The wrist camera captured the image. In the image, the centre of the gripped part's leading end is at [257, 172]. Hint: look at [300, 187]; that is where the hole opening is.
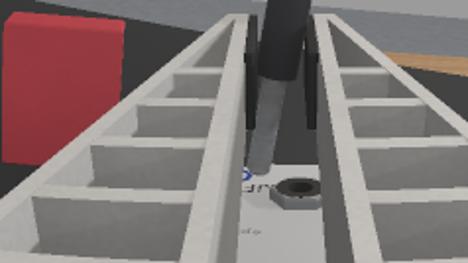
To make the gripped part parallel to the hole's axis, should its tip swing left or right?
right
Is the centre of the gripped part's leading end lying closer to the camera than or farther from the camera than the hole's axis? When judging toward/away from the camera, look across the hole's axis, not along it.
farther
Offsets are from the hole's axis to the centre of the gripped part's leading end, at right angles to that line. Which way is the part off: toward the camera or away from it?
Away from the camera, 2.3 mm.
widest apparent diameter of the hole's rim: 26 px
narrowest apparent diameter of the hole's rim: 10 px
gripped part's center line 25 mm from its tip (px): [283, 33]
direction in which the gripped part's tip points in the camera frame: [-0.18, 0.97, 0.17]
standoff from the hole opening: 1.9 mm
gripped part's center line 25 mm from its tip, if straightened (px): [257, 29]
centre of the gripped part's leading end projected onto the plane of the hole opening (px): [257, 181]
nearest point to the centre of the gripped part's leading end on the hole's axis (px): [300, 177]
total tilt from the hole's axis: 10°
